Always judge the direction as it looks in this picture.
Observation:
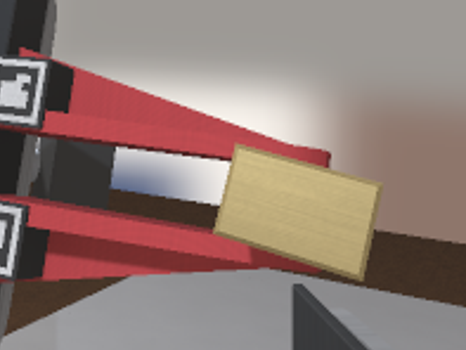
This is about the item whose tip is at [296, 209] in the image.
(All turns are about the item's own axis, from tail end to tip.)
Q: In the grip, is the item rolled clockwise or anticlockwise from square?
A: Clockwise
